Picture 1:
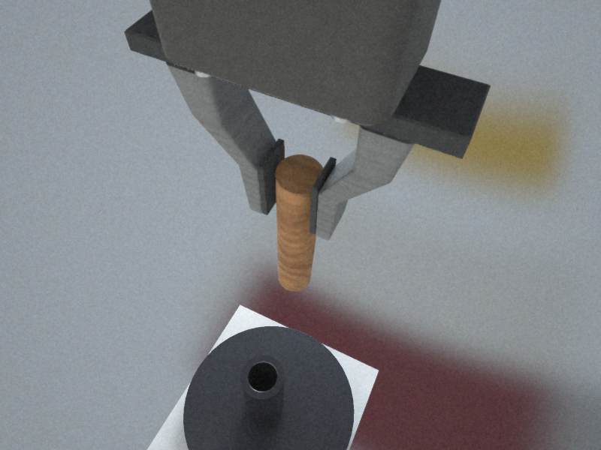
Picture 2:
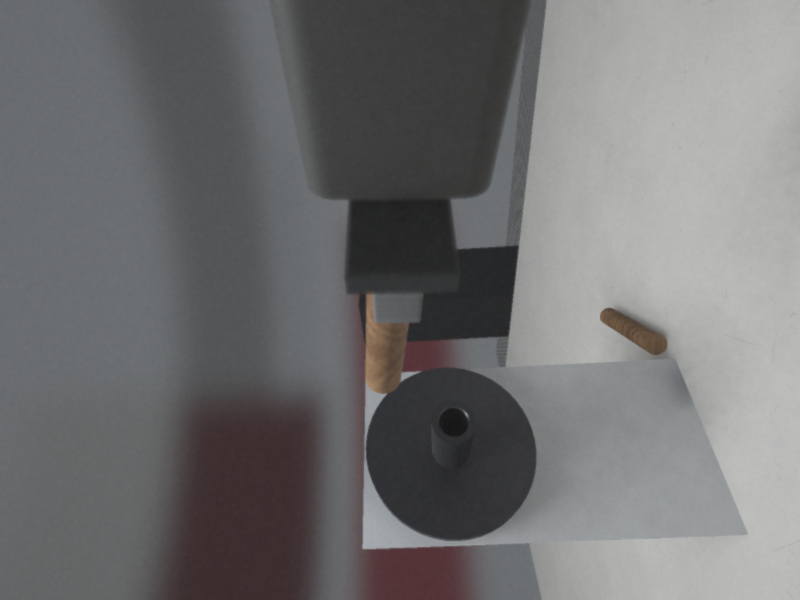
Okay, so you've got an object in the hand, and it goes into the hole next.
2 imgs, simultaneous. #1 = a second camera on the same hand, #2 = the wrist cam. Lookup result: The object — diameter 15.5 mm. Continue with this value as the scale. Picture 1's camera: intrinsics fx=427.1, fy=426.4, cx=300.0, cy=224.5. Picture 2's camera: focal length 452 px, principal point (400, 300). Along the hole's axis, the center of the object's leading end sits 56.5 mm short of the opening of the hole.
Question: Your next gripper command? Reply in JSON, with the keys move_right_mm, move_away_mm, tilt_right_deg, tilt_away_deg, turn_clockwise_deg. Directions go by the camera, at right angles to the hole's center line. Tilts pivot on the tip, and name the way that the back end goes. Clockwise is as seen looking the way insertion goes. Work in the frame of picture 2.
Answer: {"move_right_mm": 32.8, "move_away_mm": -1.2, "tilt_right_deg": -7, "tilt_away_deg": -3, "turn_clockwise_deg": 0}
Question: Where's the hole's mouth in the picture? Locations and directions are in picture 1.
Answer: (262, 376)
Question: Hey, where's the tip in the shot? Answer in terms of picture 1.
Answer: (294, 276)
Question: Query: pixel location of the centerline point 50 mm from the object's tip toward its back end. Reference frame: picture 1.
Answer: (297, 223)
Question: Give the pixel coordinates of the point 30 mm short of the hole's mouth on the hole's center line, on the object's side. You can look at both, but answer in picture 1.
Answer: (260, 355)
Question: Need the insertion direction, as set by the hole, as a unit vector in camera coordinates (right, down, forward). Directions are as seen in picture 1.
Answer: [-0.04, 0.62, 0.79]
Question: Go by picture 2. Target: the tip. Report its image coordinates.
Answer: (383, 377)
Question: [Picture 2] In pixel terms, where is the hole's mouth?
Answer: (453, 421)
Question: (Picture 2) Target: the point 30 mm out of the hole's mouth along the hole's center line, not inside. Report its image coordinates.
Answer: (456, 400)
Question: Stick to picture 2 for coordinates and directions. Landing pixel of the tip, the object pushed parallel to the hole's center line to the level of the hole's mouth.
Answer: (392, 422)
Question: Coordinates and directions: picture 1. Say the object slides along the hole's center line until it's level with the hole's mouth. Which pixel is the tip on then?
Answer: (291, 326)
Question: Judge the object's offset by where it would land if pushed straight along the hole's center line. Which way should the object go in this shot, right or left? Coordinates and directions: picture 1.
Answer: It should go left.
